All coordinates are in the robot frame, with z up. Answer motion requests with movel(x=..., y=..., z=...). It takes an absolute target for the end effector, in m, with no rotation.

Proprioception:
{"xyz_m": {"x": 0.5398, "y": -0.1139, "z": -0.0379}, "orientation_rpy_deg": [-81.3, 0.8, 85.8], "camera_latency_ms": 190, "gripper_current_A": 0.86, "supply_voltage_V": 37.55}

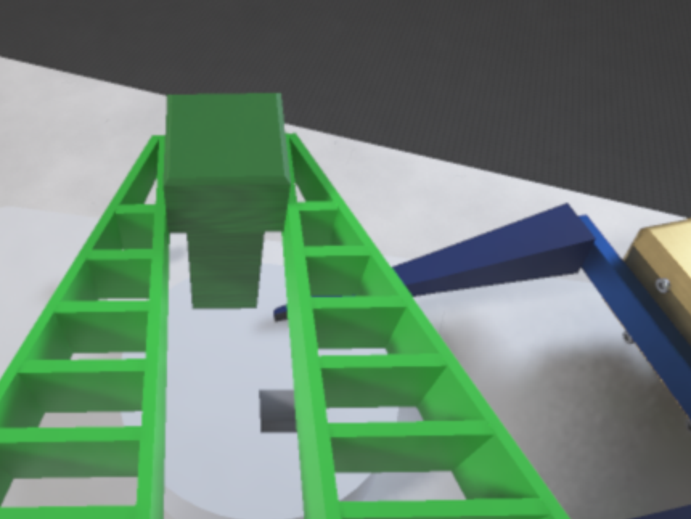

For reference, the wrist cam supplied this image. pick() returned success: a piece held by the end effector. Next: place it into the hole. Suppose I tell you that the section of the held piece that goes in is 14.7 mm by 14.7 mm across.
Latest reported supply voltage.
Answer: 37.55 V

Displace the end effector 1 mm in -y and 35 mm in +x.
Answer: movel(x=0.5748, y=-0.1149, z=-0.0379)
